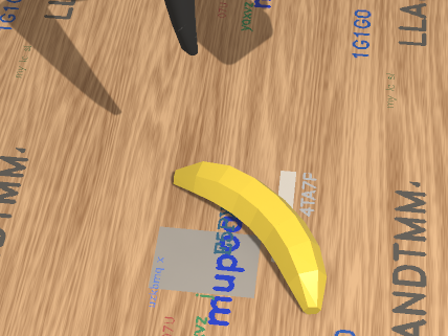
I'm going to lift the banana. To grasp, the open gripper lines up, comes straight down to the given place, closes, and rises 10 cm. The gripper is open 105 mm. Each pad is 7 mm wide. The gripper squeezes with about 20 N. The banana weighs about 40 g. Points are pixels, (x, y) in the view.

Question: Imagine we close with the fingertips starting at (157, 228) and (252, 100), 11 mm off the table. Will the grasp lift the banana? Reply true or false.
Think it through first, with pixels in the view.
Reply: Way in: clear.
The fingers overlap it by 8 mm from their tips.
They meet a corner or a slope.
That's too steep for friction to hold.
Answer: false
